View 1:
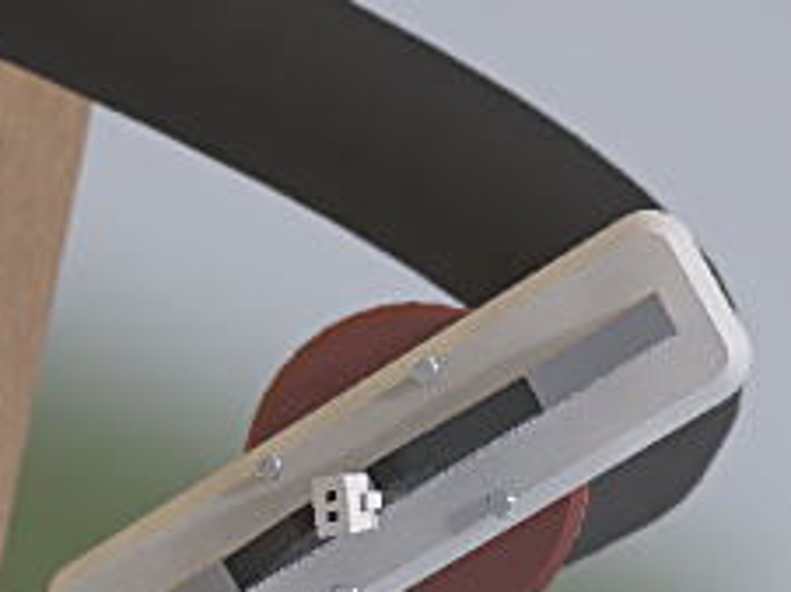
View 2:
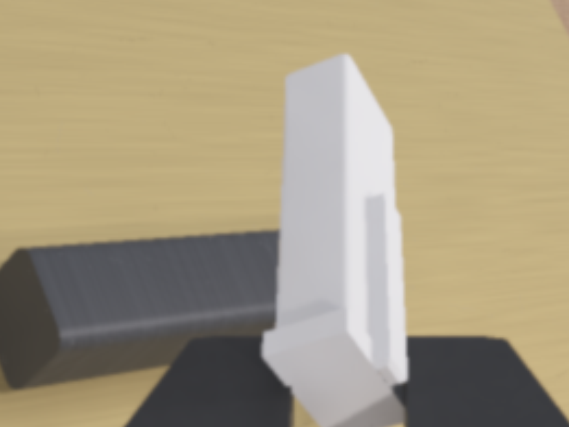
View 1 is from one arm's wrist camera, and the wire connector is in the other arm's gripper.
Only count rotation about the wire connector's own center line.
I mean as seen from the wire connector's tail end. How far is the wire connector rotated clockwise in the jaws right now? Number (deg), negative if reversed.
-25
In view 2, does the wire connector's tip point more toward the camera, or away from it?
Away
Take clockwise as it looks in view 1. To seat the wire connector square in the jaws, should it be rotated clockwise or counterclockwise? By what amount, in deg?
25° counterclockwise
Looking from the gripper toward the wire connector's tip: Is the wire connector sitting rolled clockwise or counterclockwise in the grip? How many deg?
25° counterclockwise
